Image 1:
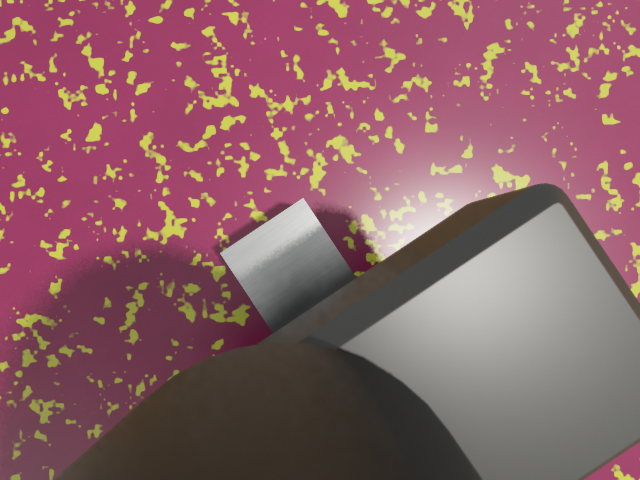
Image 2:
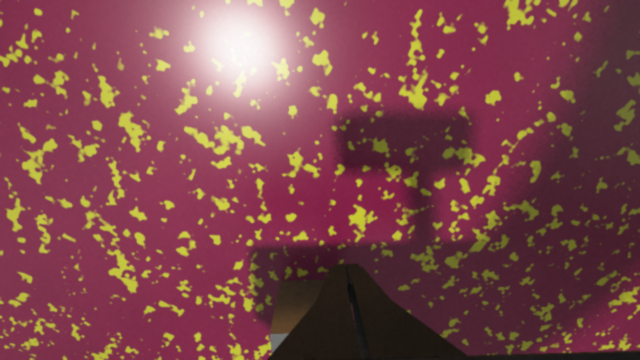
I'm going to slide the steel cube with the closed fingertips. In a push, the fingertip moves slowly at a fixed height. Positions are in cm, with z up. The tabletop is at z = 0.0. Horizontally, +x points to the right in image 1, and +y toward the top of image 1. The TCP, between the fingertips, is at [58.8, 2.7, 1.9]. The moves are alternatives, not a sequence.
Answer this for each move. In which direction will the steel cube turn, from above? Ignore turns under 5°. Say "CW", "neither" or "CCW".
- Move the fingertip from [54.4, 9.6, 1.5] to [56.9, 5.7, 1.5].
CCW
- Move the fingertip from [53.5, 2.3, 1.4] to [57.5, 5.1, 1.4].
CCW
